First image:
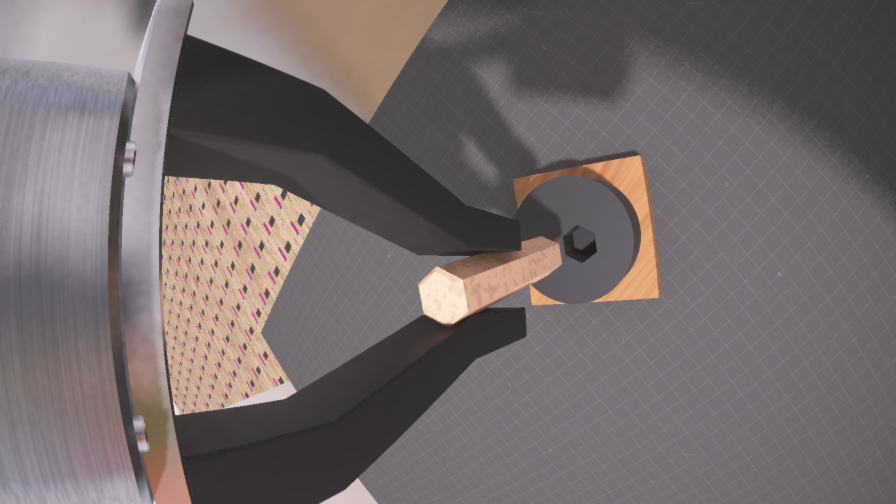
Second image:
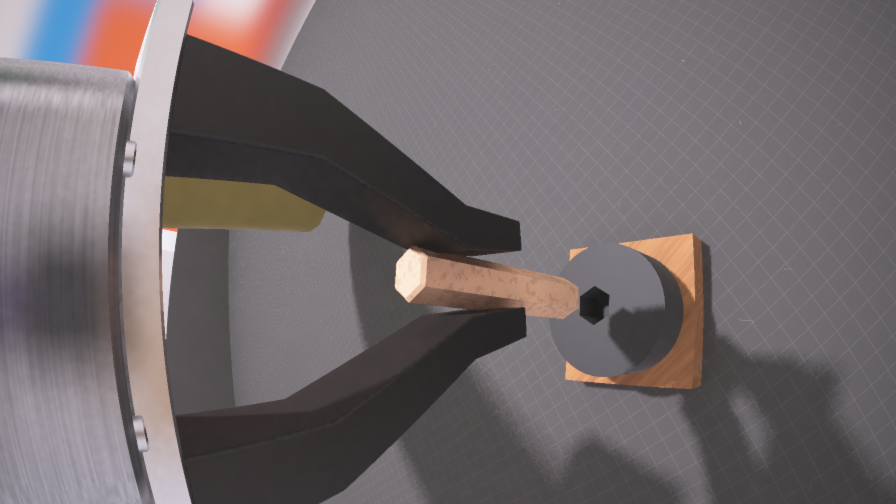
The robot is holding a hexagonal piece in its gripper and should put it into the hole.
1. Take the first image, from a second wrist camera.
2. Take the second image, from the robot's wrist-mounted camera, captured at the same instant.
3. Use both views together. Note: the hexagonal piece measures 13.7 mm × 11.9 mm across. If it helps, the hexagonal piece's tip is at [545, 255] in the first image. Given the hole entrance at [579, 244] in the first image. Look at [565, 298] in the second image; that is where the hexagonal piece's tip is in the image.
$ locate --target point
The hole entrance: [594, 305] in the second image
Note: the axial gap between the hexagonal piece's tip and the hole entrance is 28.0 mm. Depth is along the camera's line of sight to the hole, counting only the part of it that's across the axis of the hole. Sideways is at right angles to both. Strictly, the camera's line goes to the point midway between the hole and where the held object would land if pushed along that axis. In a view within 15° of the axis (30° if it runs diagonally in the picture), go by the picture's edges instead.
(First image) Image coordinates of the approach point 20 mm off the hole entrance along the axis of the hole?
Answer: [564, 250]
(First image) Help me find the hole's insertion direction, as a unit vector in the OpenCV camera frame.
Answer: [0.56, -0.15, 0.82]
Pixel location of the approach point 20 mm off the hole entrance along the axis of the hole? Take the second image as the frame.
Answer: [566, 301]
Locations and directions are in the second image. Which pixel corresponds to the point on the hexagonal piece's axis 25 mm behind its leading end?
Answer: [517, 291]
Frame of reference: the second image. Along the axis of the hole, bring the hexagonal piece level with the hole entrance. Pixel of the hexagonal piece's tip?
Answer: [604, 304]
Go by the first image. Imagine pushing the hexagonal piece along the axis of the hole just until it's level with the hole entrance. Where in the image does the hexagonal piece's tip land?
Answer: [569, 245]
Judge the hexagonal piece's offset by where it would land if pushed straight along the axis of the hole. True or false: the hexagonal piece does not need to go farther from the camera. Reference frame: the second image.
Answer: False
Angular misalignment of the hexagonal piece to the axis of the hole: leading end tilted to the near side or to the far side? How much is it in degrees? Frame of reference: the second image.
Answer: 0°
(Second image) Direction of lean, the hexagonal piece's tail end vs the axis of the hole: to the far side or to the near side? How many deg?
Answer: 0°
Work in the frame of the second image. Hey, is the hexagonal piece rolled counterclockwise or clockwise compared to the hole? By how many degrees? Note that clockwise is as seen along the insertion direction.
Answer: 1° counterclockwise
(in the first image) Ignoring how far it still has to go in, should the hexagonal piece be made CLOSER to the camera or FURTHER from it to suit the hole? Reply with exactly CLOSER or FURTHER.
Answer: CLOSER
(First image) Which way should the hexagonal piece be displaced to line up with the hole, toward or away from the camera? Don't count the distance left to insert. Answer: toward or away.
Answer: toward
